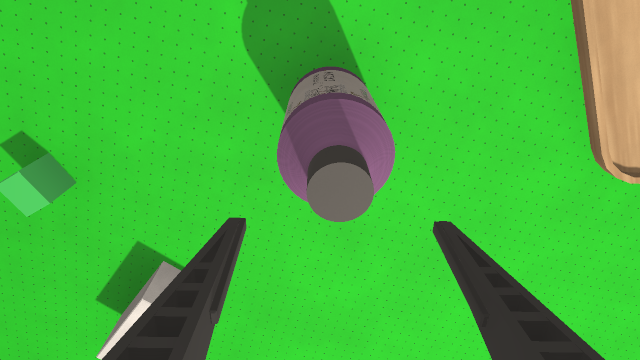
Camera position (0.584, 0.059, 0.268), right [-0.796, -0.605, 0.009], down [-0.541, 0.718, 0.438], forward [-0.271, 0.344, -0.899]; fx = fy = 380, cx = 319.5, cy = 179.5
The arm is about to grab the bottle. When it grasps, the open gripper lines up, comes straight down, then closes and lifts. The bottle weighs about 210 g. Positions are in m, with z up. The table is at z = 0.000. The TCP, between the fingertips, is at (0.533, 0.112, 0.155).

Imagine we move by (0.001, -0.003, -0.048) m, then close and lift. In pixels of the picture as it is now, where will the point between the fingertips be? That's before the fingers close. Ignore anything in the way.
(336, 161)

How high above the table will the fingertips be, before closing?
0.107 m

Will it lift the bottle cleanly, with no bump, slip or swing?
Yes.

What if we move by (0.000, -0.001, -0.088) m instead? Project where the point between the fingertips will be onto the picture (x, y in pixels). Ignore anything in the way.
(331, 138)

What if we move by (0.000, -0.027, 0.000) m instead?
(390, 169)

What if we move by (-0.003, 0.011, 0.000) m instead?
(328, 249)

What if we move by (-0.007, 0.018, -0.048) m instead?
(323, 203)

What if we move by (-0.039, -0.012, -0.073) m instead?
(401, 173)

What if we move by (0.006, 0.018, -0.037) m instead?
(300, 200)

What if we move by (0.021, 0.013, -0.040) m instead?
(279, 171)

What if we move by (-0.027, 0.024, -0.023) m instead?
(350, 262)
